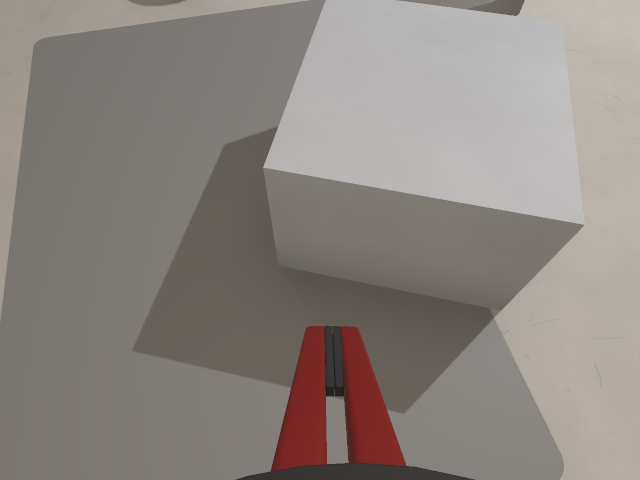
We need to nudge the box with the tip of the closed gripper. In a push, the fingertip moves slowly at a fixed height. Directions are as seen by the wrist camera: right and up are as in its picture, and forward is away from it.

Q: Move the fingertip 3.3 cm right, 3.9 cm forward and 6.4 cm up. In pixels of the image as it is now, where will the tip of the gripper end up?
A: (408, 161)

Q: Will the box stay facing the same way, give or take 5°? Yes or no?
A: Yes
